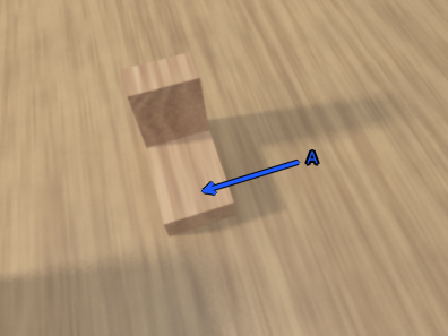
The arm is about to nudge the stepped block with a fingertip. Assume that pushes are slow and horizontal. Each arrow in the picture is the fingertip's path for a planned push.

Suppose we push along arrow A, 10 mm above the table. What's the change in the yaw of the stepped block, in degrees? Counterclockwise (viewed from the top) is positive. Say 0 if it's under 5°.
-21
